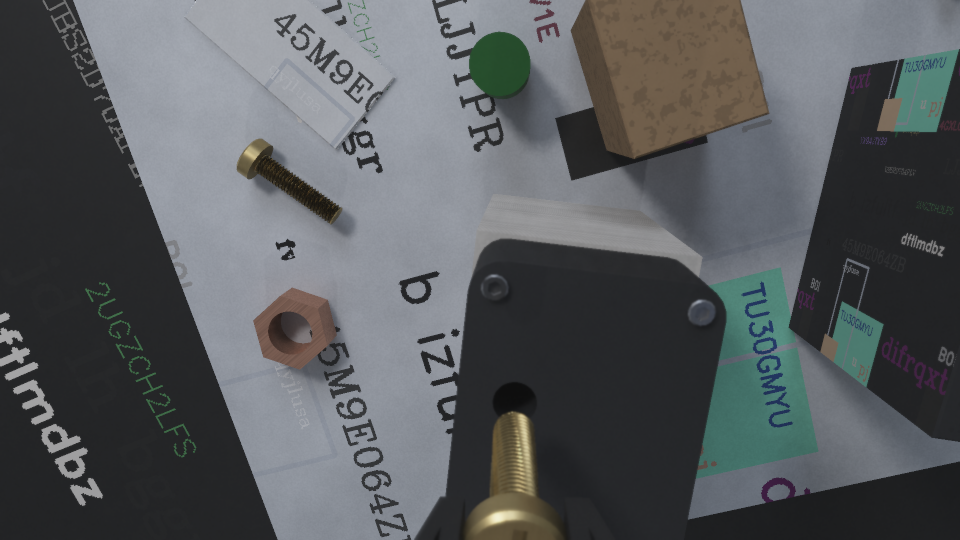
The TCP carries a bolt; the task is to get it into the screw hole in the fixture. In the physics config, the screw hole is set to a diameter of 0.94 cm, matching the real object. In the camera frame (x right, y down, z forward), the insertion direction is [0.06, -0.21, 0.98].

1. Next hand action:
It's lined up and straight, so push it straight in.
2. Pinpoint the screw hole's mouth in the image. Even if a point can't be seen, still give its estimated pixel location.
(514, 402)
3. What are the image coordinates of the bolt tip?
(513, 429)
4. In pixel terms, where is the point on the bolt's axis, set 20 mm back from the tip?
(514, 486)
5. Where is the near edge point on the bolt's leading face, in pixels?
(514, 411)
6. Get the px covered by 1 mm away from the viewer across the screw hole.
4.4
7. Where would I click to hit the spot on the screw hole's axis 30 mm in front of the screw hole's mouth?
(512, 474)
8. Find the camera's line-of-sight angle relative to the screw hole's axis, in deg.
23°
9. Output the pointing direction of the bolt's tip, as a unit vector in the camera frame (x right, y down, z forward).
[0.05, -0.24, 0.97]
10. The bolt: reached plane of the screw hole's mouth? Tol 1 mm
No
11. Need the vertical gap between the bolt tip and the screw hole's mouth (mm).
12.7 mm
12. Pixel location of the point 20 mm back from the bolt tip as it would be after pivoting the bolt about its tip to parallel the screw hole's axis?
(512, 483)
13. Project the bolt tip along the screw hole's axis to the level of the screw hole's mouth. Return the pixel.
(514, 403)
